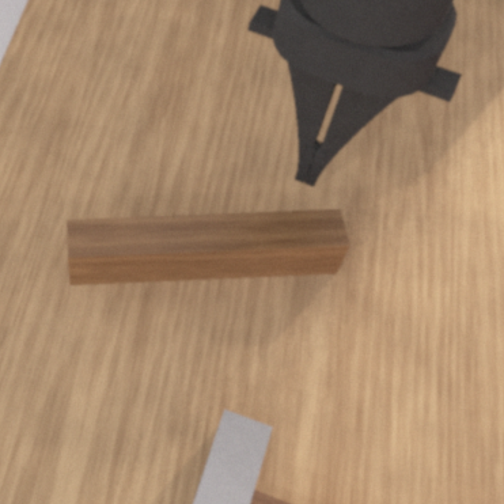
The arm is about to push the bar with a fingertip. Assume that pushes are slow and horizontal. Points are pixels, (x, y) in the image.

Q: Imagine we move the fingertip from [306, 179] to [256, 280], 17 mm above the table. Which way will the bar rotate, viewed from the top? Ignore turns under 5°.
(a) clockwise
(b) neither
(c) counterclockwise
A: a
